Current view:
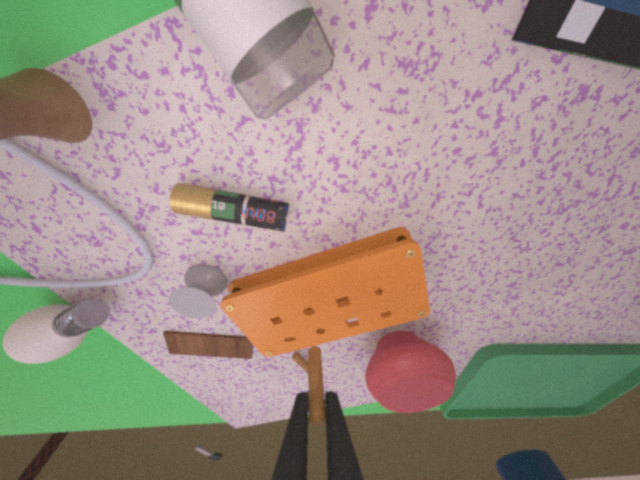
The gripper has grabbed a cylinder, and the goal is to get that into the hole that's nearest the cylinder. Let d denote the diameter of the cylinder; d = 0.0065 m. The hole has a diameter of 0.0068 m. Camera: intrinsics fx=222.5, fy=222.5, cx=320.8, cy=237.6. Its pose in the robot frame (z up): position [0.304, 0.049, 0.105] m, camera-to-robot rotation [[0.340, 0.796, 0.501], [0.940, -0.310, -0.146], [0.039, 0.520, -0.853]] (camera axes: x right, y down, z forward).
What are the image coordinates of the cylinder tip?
[314, 348]
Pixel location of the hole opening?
[309, 311]
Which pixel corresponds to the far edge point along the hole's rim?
[309, 315]
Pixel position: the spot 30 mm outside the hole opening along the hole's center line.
[308, 363]
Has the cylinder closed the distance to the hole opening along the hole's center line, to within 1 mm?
no
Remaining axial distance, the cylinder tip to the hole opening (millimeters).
23.5 mm
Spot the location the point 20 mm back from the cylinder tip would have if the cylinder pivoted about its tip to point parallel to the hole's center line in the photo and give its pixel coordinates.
[314, 394]
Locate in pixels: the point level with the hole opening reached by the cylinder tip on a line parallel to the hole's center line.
[313, 310]
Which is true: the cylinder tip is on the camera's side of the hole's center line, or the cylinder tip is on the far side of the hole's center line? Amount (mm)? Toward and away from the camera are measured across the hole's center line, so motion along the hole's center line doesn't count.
0.9 mm to the camera's side
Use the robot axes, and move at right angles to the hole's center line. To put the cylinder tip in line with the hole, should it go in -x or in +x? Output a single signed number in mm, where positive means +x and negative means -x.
-0.2
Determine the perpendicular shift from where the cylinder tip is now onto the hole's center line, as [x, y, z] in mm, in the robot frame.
[-0.2, -2.9, 0.0]
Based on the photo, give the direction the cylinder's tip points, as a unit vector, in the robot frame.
[0.03, -0.05, -1.00]
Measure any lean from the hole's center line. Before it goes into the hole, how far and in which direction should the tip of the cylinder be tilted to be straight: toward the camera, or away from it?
3° toward the camera
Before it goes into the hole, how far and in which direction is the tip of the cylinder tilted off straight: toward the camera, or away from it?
3° away from the camera
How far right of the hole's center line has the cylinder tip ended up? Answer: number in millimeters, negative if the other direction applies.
2.8
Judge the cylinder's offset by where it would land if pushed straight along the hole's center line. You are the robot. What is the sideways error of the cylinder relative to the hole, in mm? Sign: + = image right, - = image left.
+2.8 mm
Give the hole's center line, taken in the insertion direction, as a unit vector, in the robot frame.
[0.00, 0.00, -1.00]
